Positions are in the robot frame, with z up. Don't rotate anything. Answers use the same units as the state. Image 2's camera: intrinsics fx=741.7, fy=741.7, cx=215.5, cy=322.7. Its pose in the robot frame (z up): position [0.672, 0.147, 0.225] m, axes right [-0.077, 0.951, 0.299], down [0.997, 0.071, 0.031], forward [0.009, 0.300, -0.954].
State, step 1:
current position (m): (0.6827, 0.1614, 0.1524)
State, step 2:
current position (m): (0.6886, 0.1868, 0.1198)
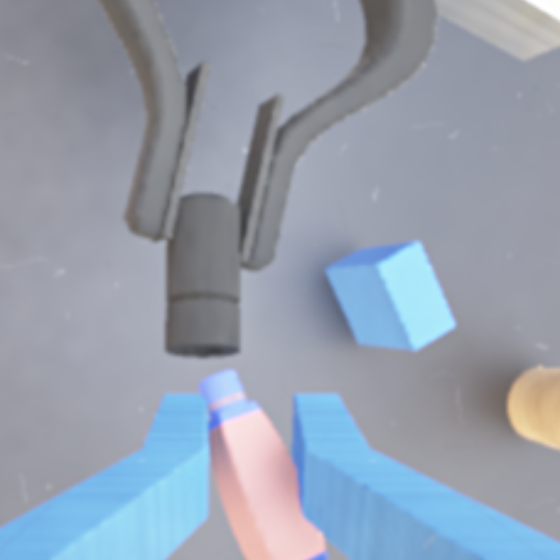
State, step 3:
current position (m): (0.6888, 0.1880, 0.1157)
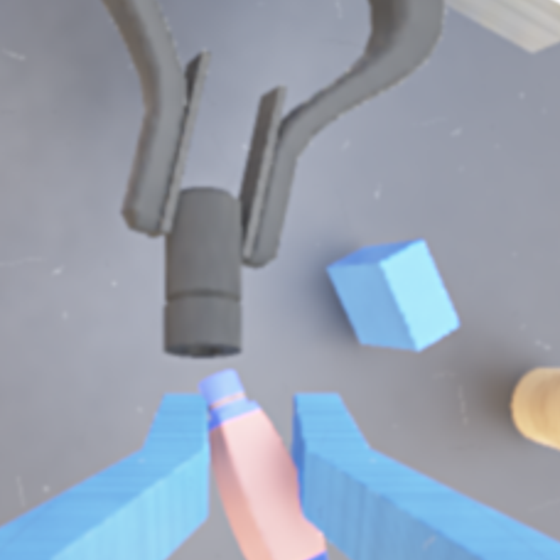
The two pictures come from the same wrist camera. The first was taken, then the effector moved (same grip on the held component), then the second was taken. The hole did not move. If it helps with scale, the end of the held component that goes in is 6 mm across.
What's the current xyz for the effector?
(0.6888, 0.1880, 0.1157)
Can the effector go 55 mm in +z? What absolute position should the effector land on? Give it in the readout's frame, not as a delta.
(0.6888, 0.1880, 0.1707)
